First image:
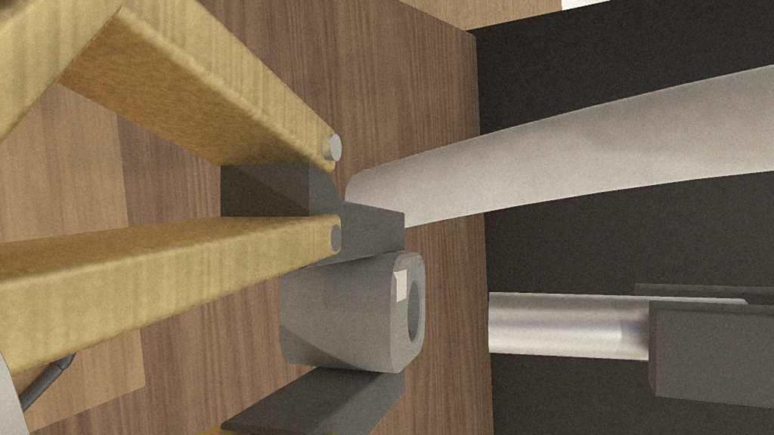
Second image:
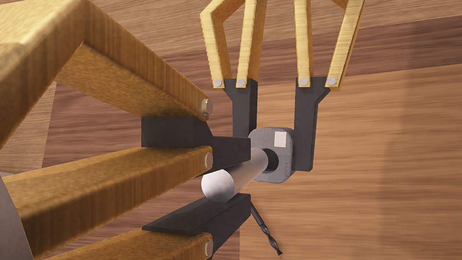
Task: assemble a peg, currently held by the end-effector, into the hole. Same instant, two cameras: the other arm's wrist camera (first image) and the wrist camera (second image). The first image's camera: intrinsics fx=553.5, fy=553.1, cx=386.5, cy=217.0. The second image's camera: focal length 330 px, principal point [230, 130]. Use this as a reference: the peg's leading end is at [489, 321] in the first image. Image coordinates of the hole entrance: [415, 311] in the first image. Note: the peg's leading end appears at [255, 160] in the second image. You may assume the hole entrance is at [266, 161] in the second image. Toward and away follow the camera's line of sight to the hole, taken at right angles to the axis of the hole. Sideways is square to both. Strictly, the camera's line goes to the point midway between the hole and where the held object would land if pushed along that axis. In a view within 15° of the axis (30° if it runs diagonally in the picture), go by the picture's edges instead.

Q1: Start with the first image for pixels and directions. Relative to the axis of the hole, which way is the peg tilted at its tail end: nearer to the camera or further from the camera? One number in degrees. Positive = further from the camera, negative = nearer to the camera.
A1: +3.4
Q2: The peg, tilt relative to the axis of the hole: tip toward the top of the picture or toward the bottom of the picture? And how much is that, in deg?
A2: Down, 0.8°
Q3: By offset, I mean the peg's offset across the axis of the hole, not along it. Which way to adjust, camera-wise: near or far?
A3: Far.
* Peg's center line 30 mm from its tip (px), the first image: [628, 327]
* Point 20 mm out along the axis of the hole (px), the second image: [256, 166]
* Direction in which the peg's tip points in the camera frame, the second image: [0.34, -0.10, 0.93]
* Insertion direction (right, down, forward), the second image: [0.35, -0.04, 0.94]
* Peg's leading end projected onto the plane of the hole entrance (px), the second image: [264, 156]
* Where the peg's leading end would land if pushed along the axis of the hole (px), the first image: [412, 317]
